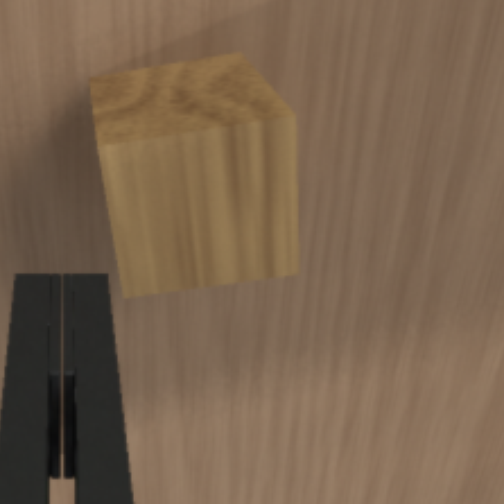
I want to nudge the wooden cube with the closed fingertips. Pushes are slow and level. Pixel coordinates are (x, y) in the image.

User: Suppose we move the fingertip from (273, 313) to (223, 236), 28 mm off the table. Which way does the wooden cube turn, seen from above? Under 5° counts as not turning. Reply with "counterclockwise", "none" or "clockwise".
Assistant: none
